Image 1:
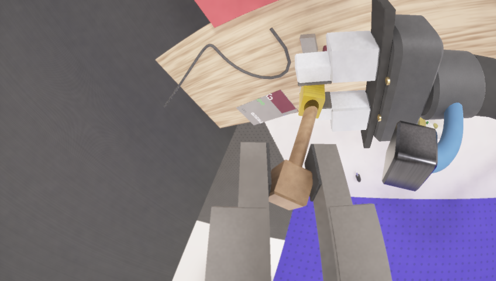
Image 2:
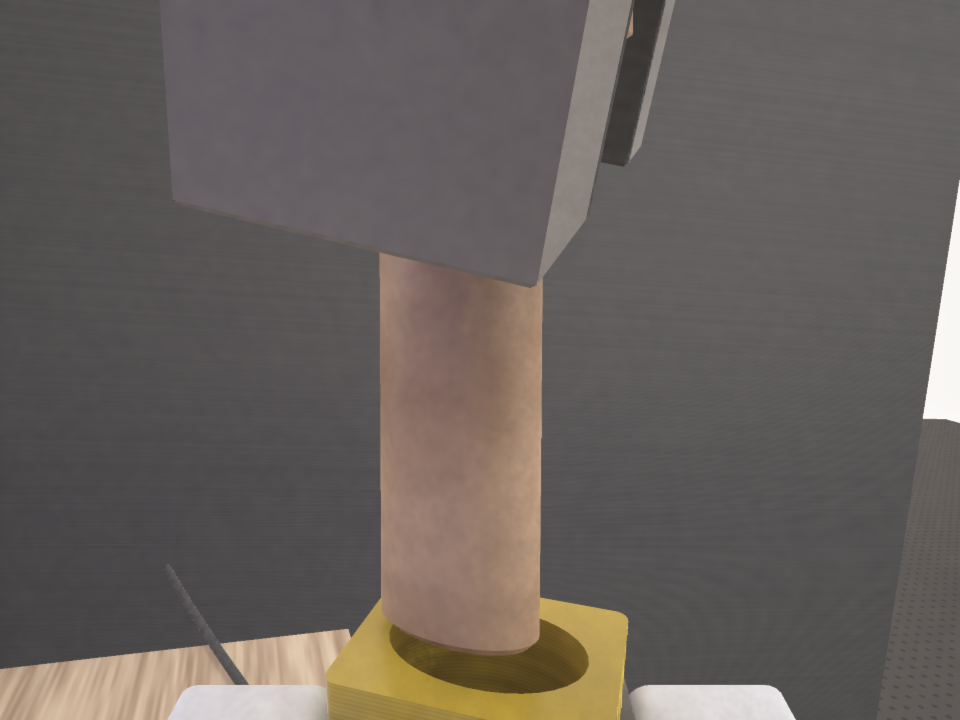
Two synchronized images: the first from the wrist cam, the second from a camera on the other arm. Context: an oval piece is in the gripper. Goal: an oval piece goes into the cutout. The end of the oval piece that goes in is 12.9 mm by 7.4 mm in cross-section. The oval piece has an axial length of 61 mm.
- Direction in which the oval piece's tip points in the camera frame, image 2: [0.00, 1.00, 0.06]
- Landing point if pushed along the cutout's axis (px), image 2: [456, 639]
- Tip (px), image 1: [310, 111]
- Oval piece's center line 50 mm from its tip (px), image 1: [288, 184]
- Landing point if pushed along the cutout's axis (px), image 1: [310, 110]
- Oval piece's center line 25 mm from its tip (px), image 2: [457, 278]
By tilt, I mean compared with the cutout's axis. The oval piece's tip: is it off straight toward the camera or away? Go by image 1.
Toward, by 2°.
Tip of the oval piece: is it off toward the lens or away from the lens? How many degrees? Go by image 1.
Toward the lens, 2°
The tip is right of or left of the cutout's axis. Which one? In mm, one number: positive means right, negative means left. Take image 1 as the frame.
-0.3
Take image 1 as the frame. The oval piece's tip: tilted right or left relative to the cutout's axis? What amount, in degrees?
Right, 11°
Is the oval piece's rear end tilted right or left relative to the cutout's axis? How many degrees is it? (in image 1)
Left, 11°
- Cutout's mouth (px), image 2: [486, 644]
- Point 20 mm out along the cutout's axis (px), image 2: [492, 376]
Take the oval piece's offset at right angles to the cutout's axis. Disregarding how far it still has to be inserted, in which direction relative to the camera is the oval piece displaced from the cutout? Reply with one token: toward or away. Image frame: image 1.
away
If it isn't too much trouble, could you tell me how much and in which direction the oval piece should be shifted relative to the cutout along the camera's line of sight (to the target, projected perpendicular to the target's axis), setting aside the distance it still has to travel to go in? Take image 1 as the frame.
2.2 mm toward the camera
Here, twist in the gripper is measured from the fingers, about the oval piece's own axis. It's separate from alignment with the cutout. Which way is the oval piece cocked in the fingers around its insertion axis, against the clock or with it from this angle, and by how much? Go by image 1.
With the clock, 16°
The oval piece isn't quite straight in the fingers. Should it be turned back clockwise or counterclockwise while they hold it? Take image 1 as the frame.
It should be turned back counterclockwise, 16 degrees.
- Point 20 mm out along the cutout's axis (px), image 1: [310, 133]
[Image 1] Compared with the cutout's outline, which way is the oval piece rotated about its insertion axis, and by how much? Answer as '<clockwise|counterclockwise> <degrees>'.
clockwise 18
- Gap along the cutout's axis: 1.0 mm
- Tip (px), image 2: [456, 627]
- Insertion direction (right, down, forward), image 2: [-0.02, 0.97, 0.25]
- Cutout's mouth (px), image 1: [311, 107]
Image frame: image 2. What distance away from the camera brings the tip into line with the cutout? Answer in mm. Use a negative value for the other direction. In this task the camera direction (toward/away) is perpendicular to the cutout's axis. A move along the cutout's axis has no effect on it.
-0.5
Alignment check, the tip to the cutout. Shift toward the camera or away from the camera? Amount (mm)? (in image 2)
Toward, 0.5 mm
